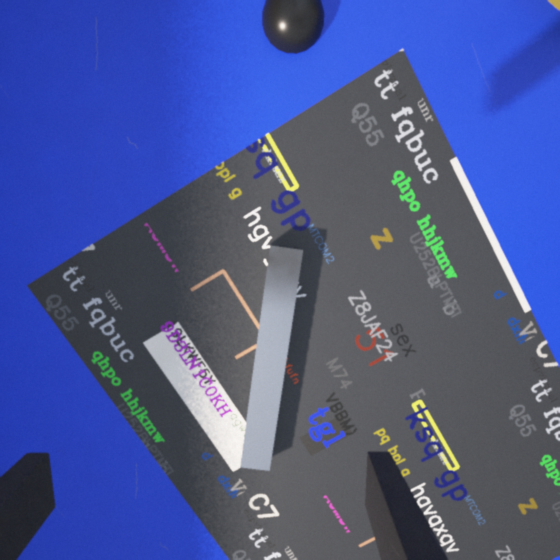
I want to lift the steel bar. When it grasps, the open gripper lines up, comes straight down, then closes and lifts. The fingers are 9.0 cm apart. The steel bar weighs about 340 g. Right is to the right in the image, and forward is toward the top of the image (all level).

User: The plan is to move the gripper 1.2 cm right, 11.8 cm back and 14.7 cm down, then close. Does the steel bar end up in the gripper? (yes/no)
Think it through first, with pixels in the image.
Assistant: Open fingertips: [203, 483] and [329, 483]
Their height above the table: 0.5 cm
Way in: clear.
Between the pads: nothing. They close 0.8 cm to the side of it.
Answer: no

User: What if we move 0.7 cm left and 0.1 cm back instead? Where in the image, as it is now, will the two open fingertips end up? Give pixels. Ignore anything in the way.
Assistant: [27, 485] and [341, 483]

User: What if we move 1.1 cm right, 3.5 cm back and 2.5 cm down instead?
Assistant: [132, 518] and [377, 517]
